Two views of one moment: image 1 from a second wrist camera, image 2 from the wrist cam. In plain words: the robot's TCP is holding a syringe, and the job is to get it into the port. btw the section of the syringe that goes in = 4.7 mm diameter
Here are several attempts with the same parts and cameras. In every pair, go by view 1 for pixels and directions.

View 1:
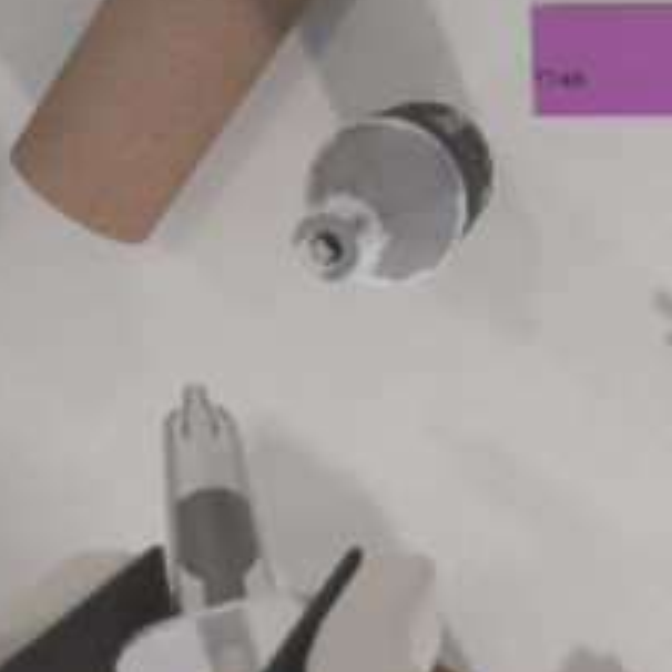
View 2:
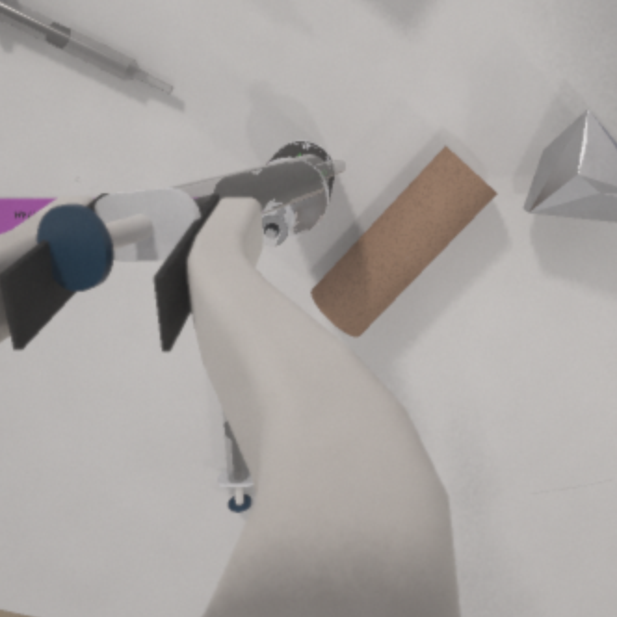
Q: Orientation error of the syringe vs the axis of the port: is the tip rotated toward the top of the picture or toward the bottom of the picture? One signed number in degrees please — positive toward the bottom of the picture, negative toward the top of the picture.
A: -2
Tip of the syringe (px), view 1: x=195, y=395

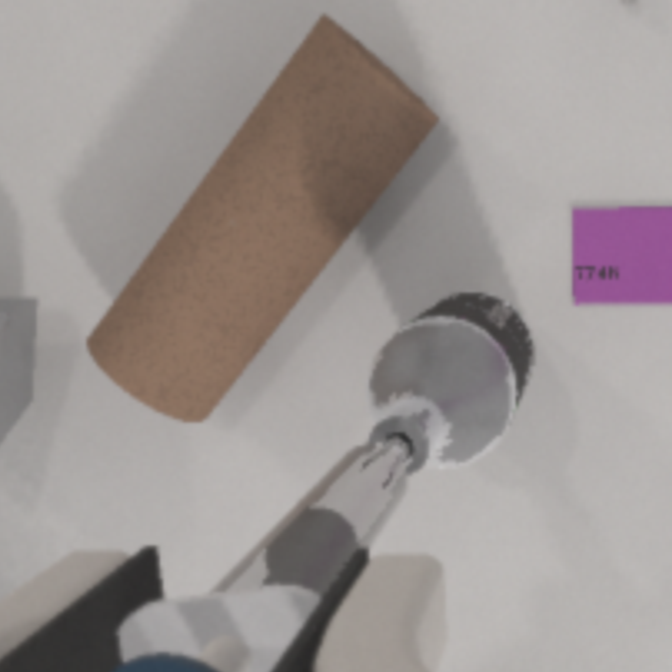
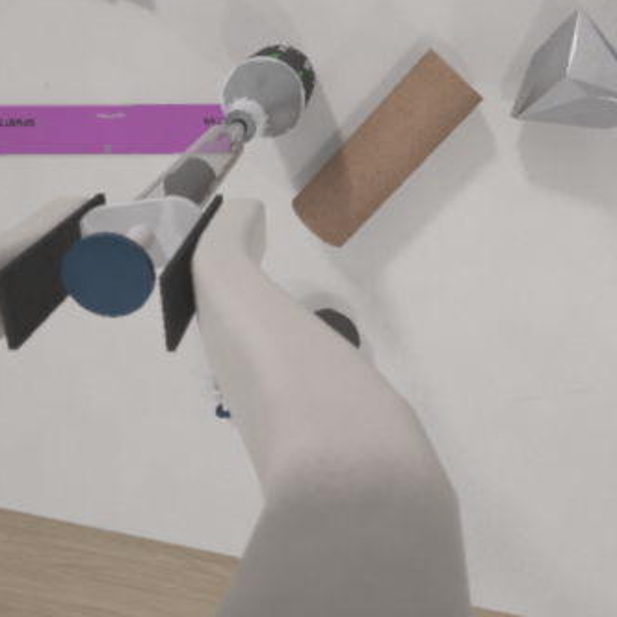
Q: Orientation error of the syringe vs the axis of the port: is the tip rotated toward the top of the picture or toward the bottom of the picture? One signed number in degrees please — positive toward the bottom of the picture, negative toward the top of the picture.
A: 0
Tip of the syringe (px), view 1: x=396, y=449
